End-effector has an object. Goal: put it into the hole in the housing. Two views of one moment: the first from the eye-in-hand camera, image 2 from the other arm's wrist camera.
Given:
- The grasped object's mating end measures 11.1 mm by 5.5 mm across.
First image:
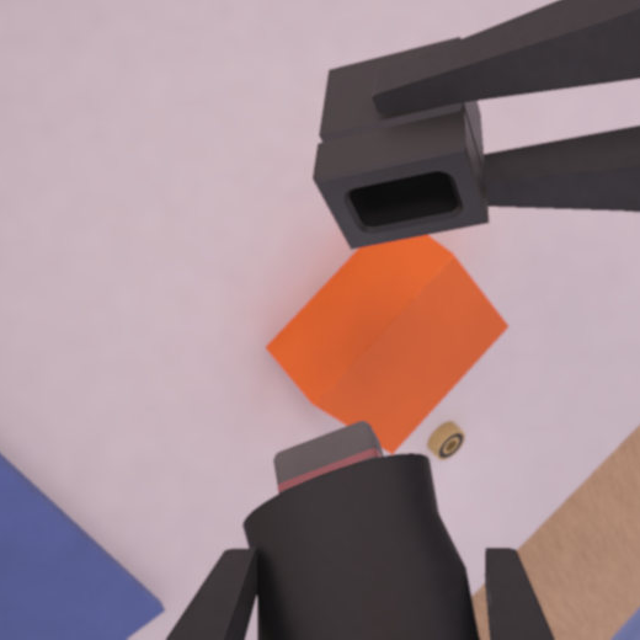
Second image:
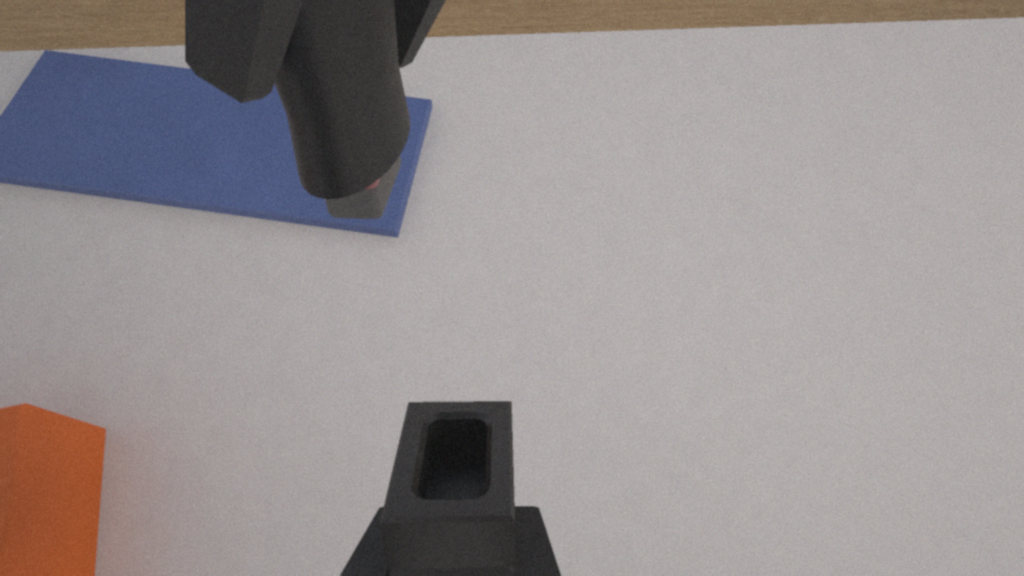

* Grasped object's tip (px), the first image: (326,447)
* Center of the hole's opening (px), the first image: (403,203)
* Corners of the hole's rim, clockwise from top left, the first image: (345,193), (446,172), (460,213), (364,232)
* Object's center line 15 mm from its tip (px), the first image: (356,579)
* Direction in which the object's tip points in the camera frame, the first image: [-0.28, -0.70, 0.66]
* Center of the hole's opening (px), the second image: (454,451)
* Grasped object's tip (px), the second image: (367,189)
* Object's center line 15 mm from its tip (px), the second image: (338,45)
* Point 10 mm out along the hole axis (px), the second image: (450,376)
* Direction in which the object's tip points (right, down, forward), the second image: [0.00, 0.73, 0.69]
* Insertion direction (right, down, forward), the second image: [0.00, 0.90, 0.44]
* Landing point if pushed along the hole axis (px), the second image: (390,391)
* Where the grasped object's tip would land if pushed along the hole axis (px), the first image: (344,265)
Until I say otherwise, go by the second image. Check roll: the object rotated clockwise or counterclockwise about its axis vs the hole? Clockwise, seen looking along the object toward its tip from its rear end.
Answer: Clockwise
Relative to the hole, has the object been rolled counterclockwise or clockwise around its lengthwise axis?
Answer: Clockwise
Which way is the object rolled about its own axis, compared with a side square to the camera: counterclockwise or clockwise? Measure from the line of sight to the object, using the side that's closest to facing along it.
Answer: Clockwise
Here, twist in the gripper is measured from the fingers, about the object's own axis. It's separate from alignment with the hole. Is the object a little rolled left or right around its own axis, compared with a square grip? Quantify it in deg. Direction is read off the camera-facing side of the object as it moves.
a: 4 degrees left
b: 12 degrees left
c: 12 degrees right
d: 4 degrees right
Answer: c
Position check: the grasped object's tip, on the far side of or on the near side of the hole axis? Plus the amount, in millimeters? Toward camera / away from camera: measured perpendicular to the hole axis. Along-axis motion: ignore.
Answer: Far side, 12.5 mm
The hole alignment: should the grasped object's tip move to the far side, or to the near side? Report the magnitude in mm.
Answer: Near side, 12.5 mm
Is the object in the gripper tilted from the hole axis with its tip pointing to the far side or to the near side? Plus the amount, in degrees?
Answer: Far side, 17 degrees
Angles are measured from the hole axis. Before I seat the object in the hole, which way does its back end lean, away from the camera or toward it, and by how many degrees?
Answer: Toward the camera, by 17 degrees.
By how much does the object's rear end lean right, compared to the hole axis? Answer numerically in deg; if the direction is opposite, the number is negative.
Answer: -3
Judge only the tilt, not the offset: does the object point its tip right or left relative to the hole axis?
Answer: Right
